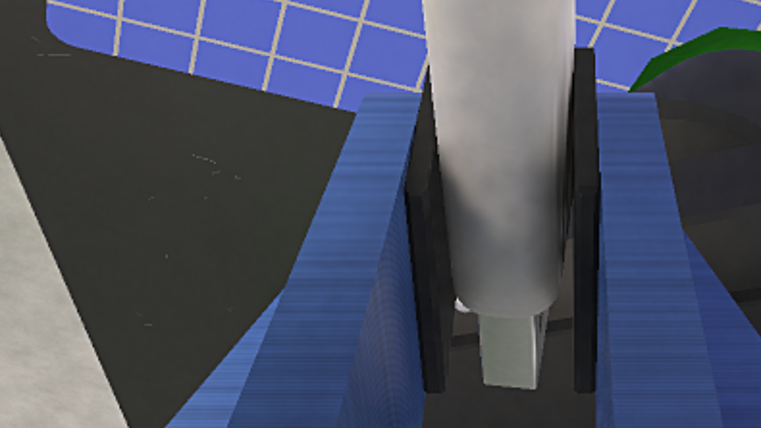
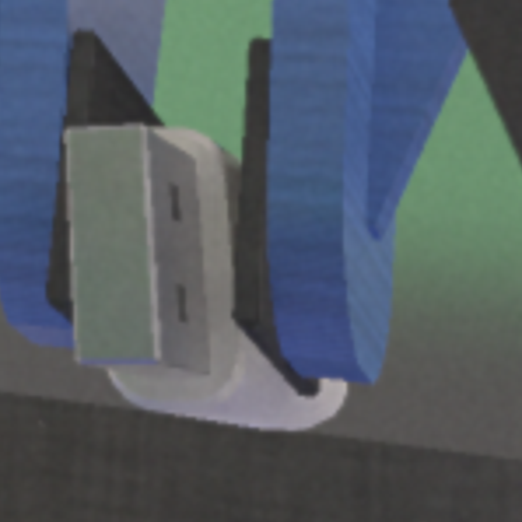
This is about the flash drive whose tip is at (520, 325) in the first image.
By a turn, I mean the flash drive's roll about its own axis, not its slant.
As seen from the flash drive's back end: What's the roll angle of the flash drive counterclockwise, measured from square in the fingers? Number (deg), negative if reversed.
-6
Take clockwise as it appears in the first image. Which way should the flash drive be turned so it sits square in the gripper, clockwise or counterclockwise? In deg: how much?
6 degrees counterclockwise
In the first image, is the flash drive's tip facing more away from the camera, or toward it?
Away
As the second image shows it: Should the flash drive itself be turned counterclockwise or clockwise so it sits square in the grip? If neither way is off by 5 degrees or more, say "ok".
Clockwise
